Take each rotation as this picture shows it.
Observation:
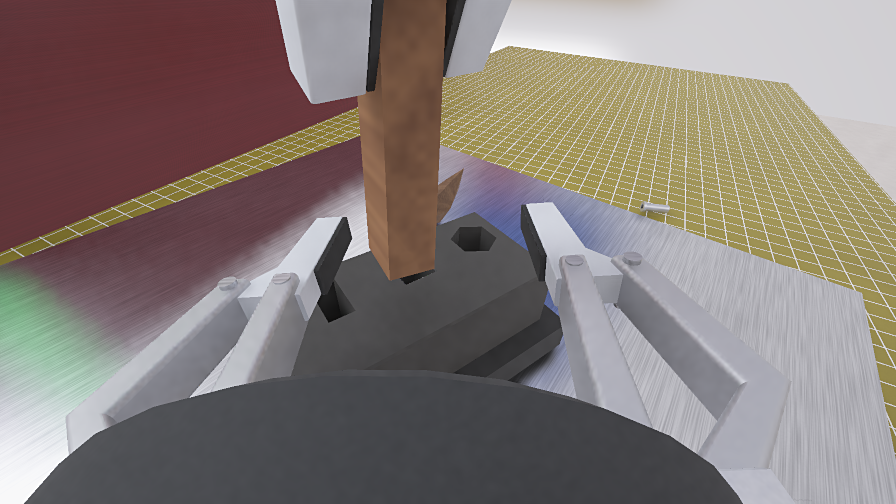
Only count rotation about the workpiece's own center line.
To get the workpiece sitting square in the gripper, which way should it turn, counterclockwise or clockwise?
counterclockwise

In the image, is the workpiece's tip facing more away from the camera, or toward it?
away
